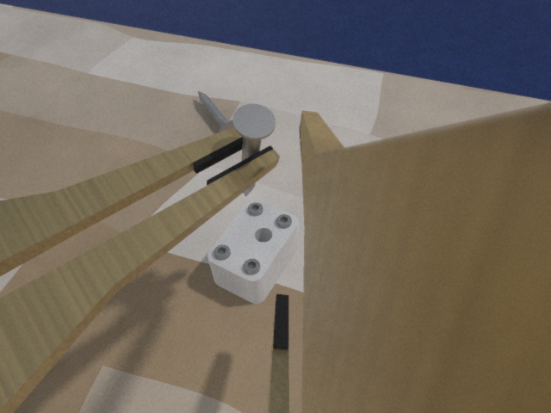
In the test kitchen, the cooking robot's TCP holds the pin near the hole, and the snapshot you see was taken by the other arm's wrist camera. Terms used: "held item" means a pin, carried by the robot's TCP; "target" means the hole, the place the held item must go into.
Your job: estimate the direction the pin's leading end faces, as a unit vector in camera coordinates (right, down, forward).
[-0.11, 0.46, 0.88]
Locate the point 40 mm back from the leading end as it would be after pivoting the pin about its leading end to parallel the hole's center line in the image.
[233, 103]
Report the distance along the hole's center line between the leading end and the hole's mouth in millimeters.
27.6 mm
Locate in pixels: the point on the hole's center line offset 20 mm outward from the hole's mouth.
[260, 203]
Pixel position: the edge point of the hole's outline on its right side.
[272, 233]
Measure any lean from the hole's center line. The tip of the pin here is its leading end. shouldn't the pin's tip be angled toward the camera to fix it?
yes
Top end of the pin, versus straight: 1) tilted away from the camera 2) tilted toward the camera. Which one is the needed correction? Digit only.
1
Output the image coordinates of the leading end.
[246, 195]
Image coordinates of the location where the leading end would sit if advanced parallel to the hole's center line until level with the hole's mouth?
[252, 240]
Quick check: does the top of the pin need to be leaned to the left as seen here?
Yes.
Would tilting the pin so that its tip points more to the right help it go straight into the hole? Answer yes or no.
yes
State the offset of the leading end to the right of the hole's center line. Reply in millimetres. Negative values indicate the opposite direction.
-4.8
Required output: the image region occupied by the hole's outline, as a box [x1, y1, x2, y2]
[254, 227, 272, 242]
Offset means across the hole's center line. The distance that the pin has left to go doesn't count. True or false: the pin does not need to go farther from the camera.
False
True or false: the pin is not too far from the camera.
True
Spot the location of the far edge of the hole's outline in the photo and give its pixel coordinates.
[262, 227]
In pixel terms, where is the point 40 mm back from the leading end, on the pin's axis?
[253, 125]
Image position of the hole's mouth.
[263, 234]
